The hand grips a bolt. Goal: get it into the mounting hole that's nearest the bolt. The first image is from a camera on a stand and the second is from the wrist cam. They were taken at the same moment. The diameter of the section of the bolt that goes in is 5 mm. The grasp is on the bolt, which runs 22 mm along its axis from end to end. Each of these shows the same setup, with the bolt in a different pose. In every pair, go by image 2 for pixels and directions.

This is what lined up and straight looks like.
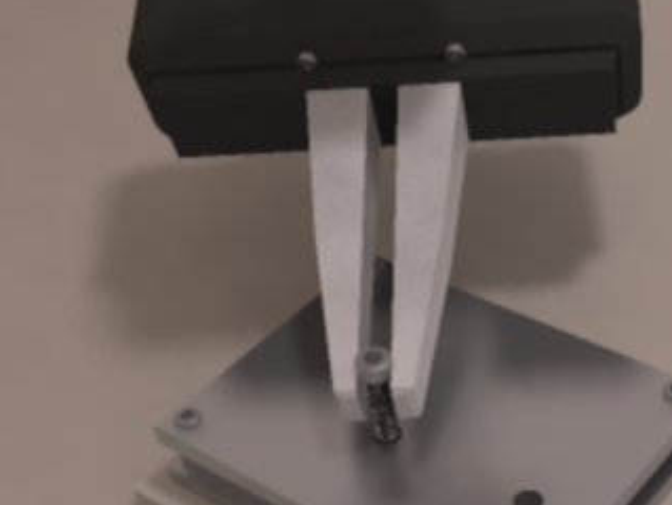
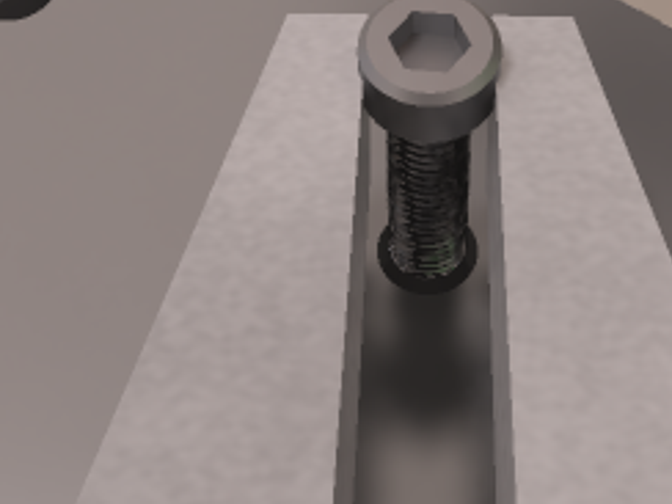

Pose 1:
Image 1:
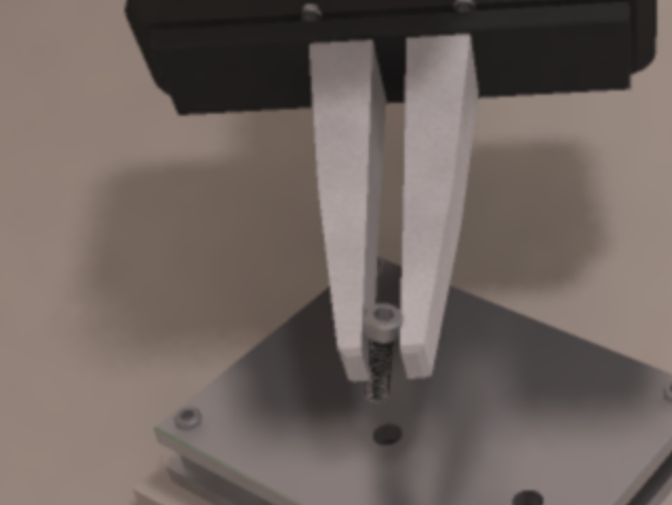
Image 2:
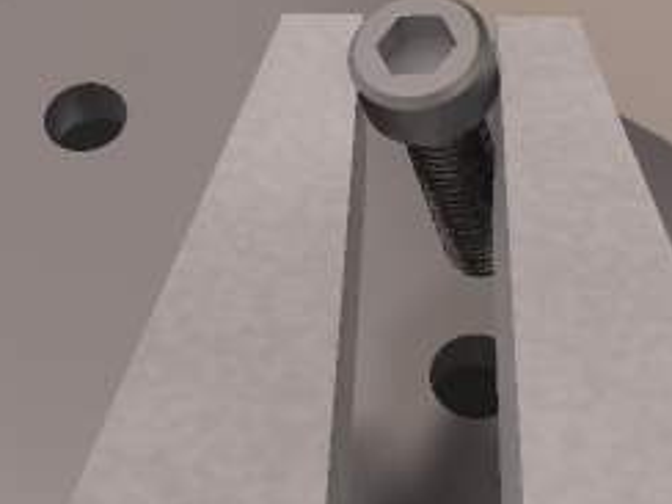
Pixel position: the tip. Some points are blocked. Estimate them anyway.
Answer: (483, 245)

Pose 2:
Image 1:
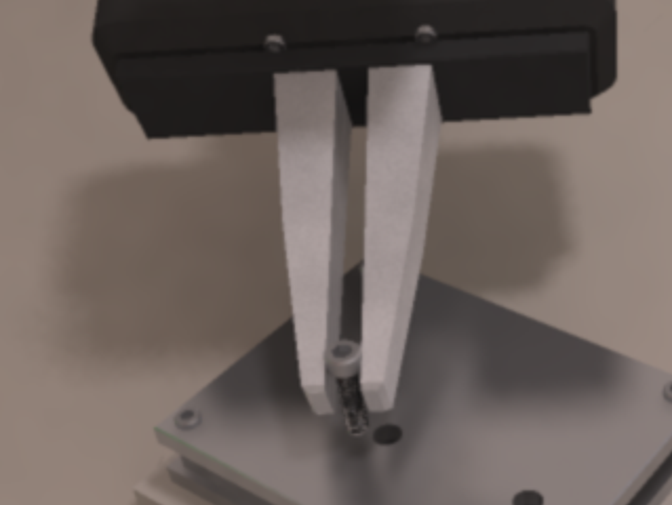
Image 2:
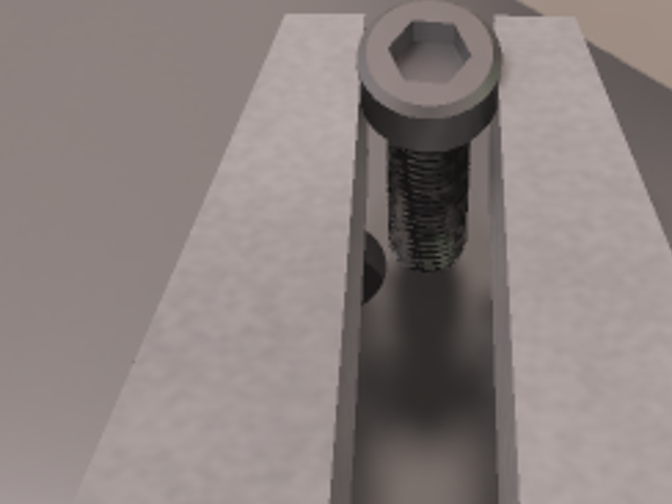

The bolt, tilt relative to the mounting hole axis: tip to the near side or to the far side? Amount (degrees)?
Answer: 0°

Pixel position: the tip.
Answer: (427, 240)

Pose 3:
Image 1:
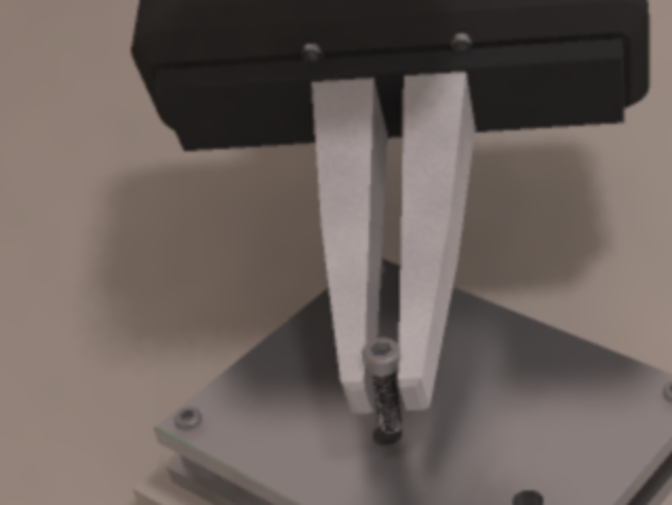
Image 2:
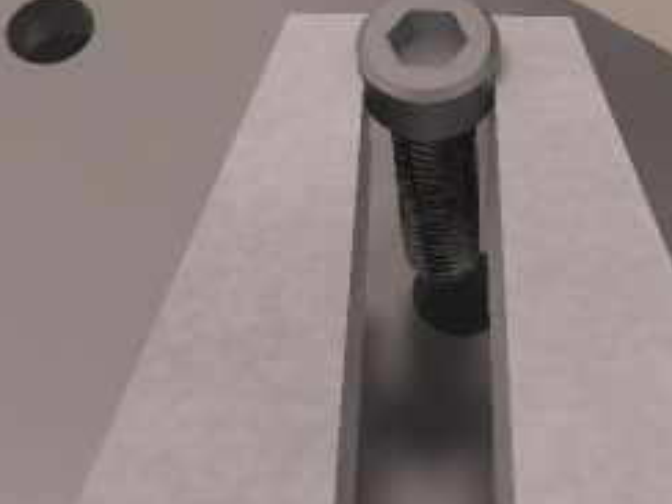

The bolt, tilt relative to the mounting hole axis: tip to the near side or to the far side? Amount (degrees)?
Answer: Near side, 1°

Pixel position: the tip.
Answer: (442, 248)

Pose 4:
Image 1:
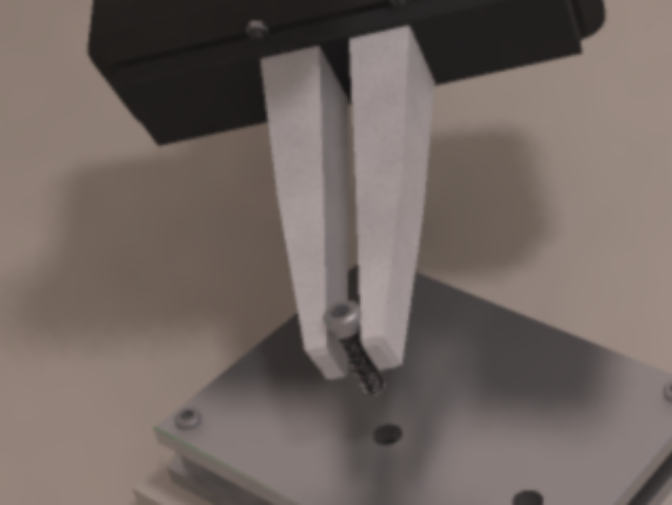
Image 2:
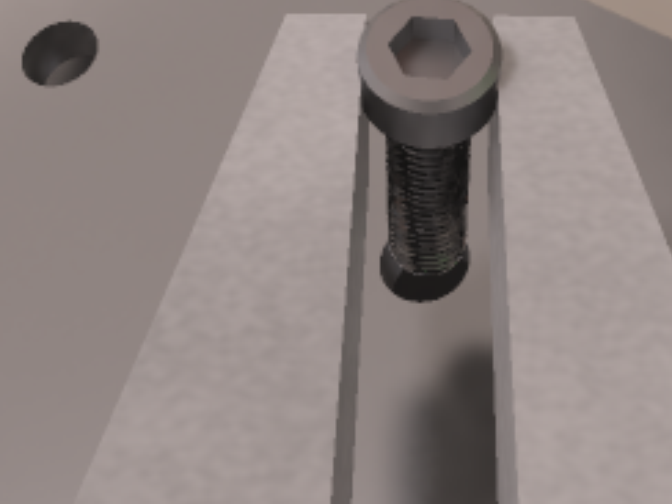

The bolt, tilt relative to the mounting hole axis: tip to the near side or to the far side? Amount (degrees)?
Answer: Far side, 4°

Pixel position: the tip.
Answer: (426, 243)
